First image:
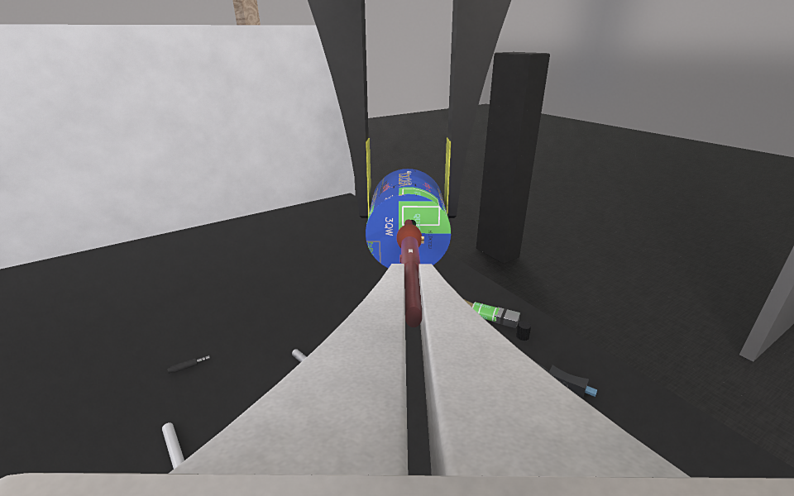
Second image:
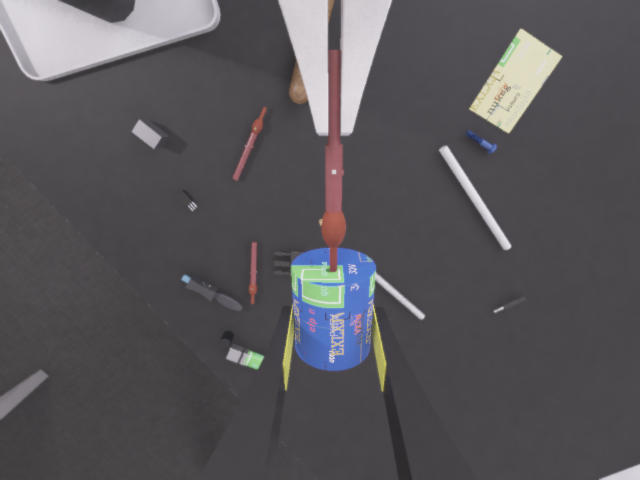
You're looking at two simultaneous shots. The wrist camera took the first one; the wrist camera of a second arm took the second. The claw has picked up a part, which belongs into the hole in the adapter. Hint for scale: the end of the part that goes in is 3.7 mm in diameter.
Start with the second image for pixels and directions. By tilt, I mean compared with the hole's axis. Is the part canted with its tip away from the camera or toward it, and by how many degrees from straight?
Tip away from the camera, 5.1°
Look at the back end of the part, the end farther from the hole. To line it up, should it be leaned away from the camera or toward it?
Away
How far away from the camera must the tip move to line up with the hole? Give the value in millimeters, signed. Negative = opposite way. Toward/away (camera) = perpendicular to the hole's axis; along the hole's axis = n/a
1
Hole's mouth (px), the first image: (411, 223)
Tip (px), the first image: (408, 222)
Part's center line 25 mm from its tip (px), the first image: (409, 240)
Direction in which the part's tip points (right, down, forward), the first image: [0.01, -0.34, 0.94]
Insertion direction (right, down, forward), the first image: [0.02, -0.42, 0.91]
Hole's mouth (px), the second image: (329, 270)
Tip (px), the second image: (333, 270)
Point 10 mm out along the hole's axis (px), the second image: (330, 250)
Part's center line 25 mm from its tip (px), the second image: (333, 221)
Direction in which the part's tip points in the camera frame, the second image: [0.01, 0.89, 0.46]
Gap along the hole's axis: 0 mm
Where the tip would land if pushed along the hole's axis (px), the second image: (333, 270)
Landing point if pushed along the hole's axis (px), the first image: (408, 222)
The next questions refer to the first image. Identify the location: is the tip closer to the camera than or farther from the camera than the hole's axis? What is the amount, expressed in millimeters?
1 mm closer
